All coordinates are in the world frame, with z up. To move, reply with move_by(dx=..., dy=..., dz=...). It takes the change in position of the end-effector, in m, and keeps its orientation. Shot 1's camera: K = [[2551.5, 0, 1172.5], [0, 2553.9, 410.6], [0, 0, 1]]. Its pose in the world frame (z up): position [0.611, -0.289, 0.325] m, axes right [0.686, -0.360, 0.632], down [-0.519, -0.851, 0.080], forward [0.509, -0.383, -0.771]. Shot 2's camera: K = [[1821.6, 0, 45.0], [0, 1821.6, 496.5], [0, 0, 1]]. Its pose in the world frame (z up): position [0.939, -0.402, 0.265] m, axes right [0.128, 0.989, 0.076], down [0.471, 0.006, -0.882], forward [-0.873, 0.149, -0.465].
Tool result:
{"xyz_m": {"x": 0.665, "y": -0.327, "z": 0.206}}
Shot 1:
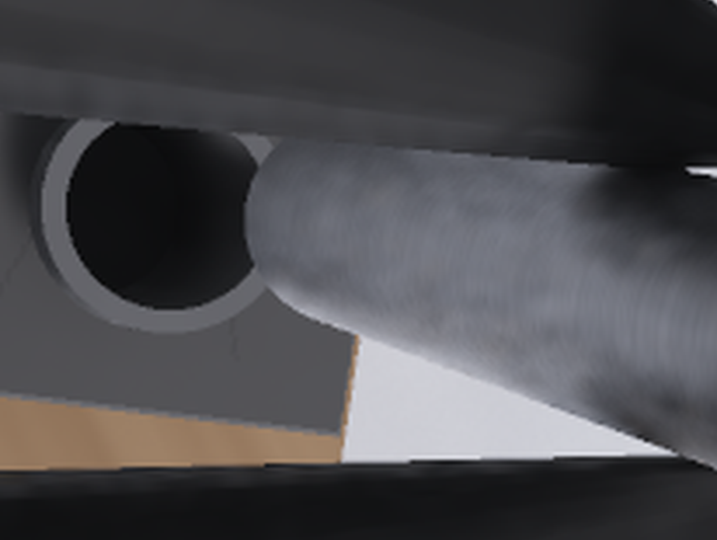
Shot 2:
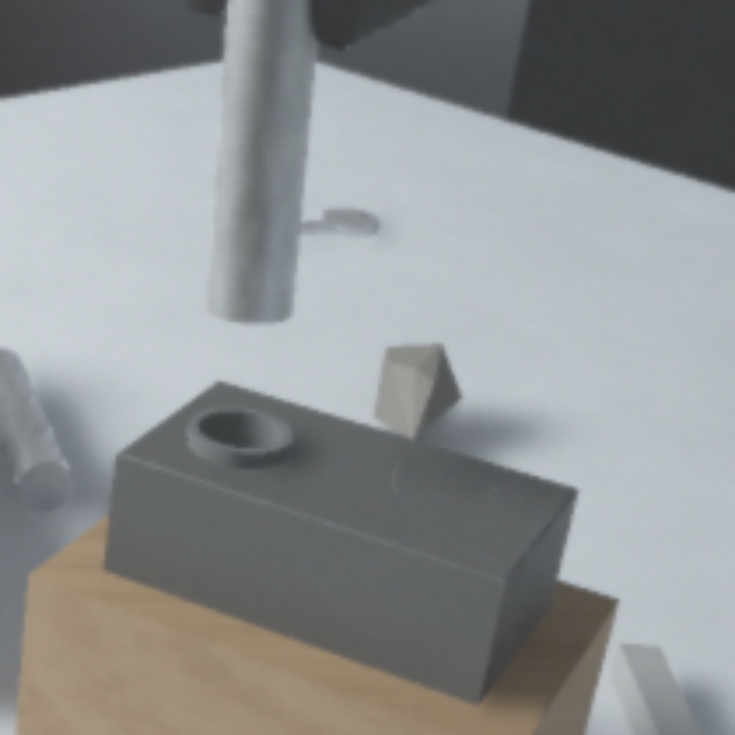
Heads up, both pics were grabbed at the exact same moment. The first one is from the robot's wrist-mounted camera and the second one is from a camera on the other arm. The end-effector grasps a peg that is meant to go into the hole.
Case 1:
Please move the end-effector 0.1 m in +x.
move_by(dx=0.100, dy=0.000, dz=0.000)

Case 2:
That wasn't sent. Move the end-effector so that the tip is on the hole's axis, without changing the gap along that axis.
move_by(dx=-0.004, dy=0.002, dz=0.000)
